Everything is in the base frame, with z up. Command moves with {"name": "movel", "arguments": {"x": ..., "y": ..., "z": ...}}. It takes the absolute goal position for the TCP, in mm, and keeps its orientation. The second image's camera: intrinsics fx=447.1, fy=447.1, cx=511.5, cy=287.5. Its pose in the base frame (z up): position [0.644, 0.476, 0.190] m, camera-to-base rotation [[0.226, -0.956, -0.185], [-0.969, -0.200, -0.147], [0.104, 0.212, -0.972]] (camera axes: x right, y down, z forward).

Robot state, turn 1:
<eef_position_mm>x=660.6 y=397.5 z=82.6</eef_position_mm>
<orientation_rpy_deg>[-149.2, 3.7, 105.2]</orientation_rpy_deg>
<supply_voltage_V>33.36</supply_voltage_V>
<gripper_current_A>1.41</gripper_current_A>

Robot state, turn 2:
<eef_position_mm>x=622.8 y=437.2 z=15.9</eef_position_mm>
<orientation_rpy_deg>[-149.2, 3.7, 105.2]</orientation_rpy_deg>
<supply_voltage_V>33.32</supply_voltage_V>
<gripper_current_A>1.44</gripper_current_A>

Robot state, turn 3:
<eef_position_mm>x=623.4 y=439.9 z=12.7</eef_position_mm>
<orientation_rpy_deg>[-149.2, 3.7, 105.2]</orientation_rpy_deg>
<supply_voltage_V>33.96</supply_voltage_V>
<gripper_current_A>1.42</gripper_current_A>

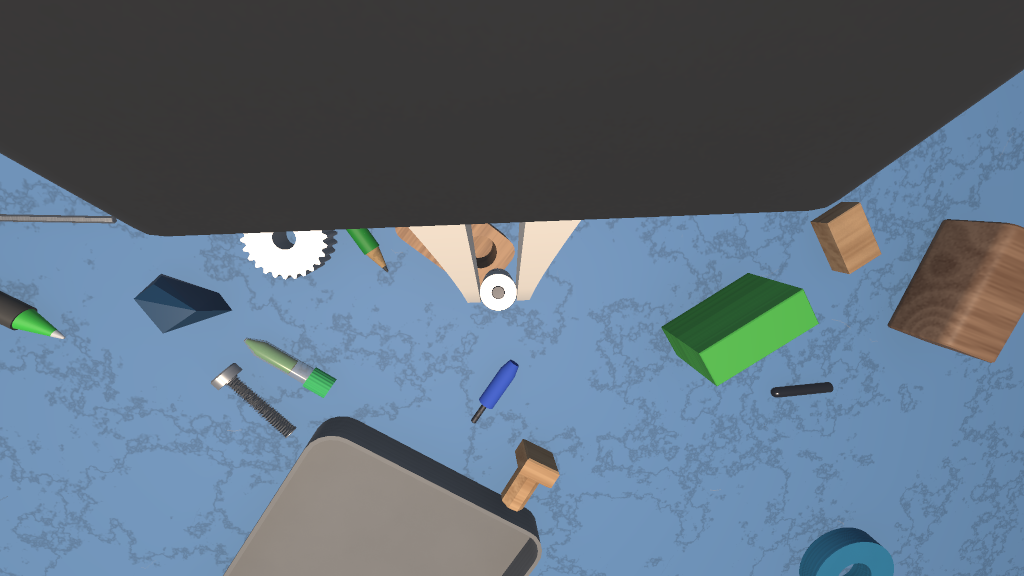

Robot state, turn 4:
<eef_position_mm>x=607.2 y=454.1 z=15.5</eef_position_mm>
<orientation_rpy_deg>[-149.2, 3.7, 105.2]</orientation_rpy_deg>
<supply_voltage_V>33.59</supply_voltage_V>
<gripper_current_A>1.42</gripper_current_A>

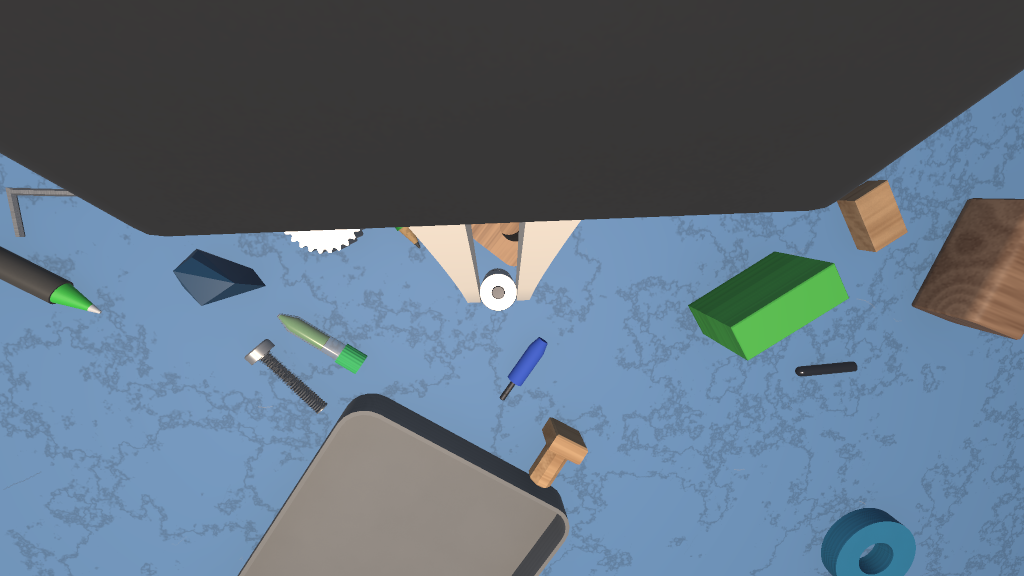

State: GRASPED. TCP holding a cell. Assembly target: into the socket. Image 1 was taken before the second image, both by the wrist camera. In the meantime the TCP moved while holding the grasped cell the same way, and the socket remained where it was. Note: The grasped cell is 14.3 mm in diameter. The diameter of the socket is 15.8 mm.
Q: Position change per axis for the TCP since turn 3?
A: x=-16.2 y=14.2 z=2.8
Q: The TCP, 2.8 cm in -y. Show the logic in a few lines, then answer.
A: Now at x=607.2 y=454.1 z=15.5
Move by x=0.0 y=-28.0 z=0.0
x: 607.2 + 0.0 = 607.2
y: 454.1 - 28.0 = 426.1
z: 15.5 + 0.0 = 15.5
Answer: {"name": "movel", "arguments": {"x": 607.2, "y": 426.1, "z": 15.5}}
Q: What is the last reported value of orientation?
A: [-149.2, 3.7, 105.2]
